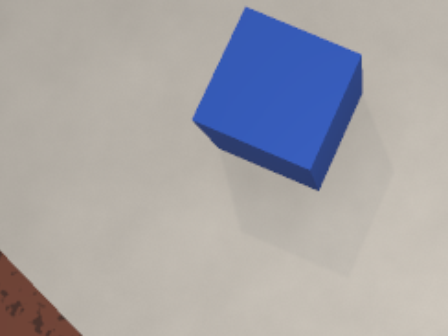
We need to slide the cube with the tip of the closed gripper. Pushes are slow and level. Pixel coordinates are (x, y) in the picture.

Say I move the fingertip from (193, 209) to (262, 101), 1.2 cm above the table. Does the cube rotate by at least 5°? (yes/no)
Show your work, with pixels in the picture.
In the picture, it goes mostly up.
The center of mass is at (284, 105). Projected to the push's height, it's at (288, 114).
The push's line passes left of the center of mass.
Pushing up, left of the center of mass, turns it clockwise.
Answer: yes
